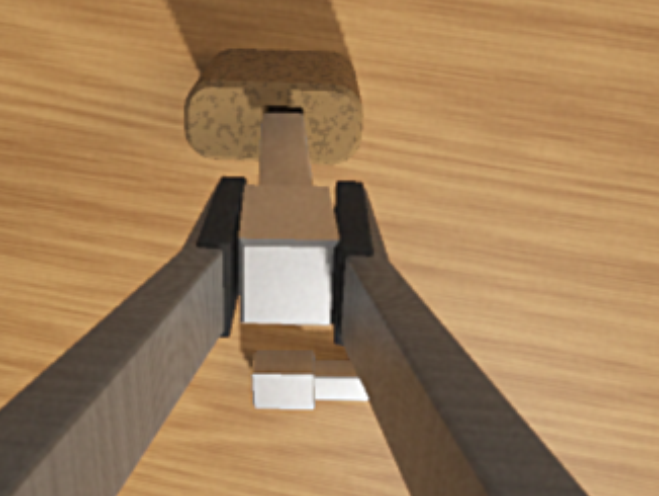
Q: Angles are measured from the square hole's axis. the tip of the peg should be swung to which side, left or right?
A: right
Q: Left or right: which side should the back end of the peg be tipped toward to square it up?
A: Left
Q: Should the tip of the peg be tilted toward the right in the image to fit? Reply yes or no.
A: yes
